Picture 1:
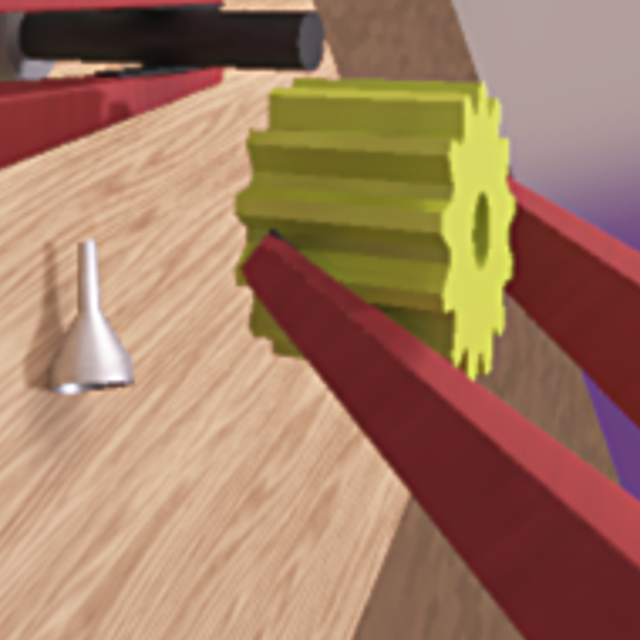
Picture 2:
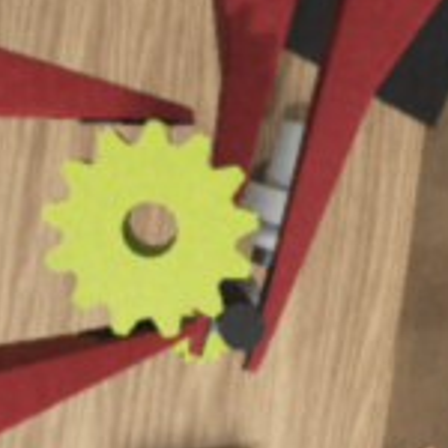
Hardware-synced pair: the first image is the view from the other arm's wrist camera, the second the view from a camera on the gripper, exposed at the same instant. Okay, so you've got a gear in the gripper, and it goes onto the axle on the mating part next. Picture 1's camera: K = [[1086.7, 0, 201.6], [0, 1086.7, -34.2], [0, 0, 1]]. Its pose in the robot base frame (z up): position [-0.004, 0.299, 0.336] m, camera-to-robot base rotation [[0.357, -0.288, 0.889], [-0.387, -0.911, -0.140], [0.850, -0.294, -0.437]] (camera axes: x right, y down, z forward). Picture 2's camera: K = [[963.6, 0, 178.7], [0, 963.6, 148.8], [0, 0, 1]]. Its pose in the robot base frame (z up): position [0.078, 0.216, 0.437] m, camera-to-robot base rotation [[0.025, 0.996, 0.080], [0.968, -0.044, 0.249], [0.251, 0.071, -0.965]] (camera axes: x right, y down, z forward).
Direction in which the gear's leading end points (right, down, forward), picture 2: [0.01, 0.01, 1.00]
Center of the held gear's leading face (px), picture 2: [155, 220]
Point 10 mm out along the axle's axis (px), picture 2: [245, 335]
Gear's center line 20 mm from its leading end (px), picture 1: [465, 229]
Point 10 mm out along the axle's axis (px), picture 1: [386, 43]
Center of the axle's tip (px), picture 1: [312, 41]
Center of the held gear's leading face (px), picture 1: [292, 213]
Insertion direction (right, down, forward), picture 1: [-0.86, 0.01, 0.51]
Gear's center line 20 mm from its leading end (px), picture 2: [150, 228]
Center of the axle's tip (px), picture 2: [241, 327]
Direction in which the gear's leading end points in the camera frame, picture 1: [-0.89, 0.02, 0.46]
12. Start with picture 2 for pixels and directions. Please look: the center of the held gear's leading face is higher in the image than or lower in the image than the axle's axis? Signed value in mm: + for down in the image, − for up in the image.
-18
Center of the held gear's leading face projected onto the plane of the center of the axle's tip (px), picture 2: [155, 219]
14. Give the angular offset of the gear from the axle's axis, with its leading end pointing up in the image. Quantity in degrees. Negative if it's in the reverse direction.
3
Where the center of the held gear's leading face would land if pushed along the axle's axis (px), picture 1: [265, 210]
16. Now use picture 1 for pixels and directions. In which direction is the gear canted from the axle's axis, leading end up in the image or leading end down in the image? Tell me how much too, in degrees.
Down, 1°
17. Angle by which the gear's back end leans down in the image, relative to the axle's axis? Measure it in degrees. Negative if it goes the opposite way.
-1
